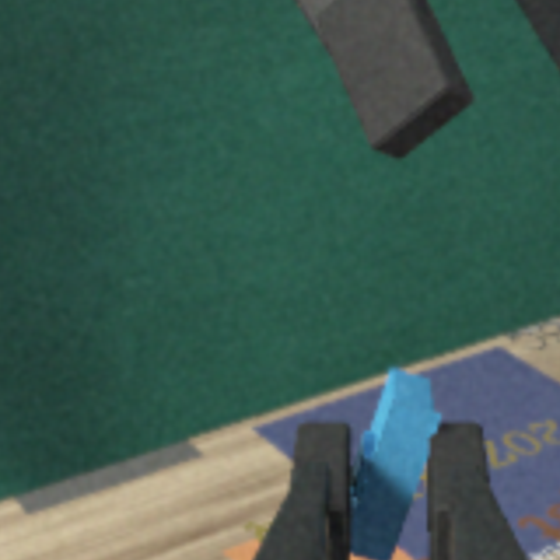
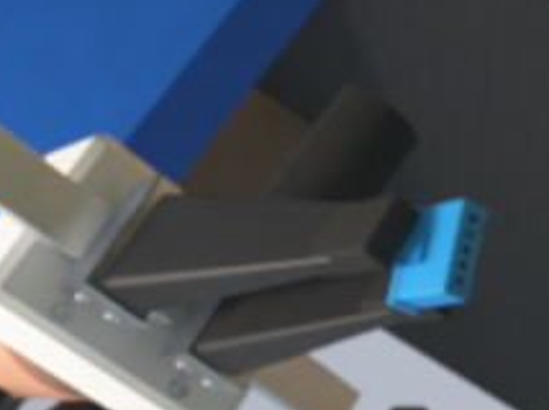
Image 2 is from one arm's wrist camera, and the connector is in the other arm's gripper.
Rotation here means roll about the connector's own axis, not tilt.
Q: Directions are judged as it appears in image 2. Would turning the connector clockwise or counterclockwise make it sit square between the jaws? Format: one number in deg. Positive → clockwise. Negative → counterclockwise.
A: 18
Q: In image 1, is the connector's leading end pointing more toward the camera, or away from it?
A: Away
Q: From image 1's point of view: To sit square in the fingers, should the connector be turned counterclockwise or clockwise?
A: Counterclockwise
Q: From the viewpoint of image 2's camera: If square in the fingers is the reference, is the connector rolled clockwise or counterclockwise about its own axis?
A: Counterclockwise
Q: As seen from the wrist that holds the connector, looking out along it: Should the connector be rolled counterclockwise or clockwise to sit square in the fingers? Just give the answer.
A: Counterclockwise
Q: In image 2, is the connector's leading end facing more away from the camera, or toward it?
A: Toward
